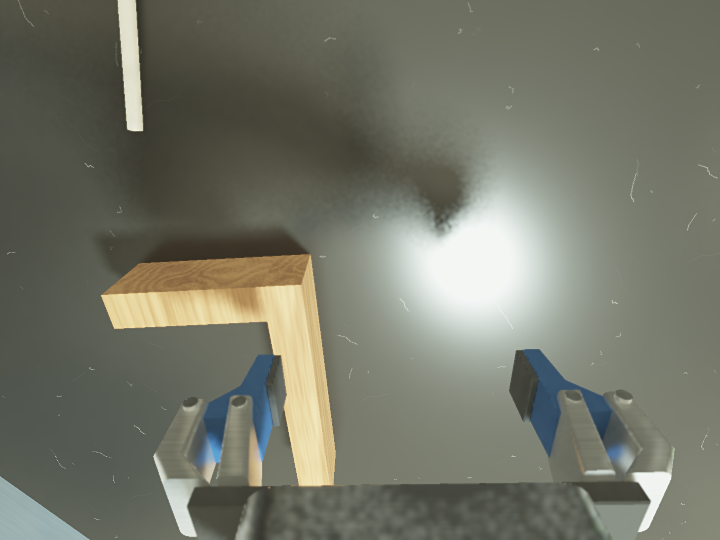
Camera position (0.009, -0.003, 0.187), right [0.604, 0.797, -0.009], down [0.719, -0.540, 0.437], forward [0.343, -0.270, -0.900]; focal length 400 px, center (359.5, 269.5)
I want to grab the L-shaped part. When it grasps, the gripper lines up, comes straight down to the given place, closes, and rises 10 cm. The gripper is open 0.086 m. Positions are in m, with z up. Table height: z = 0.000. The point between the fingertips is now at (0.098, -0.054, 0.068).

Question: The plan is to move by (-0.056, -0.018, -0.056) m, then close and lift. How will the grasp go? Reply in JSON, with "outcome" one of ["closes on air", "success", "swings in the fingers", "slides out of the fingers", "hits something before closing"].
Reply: {"outcome": "closes on air"}

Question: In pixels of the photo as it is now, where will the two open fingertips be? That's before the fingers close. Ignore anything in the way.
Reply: (197, 238) and (379, 234)
